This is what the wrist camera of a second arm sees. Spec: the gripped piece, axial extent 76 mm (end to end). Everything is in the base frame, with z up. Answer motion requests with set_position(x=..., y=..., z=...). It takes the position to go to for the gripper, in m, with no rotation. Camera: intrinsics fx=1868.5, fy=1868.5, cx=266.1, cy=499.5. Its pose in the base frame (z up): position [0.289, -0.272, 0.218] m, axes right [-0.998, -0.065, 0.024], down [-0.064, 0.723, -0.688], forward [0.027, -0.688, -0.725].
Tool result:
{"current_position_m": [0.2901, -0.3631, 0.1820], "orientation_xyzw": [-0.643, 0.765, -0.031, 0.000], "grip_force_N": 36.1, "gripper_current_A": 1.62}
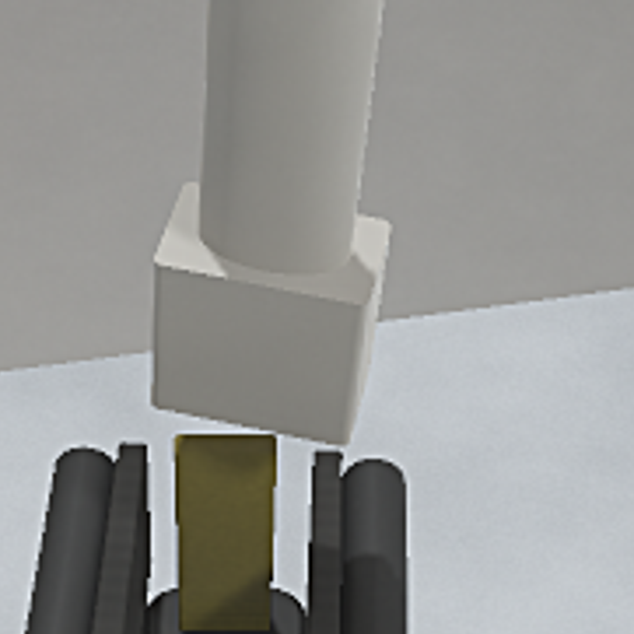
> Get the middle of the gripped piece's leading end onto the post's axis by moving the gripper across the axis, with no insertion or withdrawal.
set_position(x=0.2925, y=-0.3628, z=0.1820)
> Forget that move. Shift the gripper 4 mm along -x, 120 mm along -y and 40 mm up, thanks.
set_position(x=0.2861, y=-0.4831, z=0.2220)
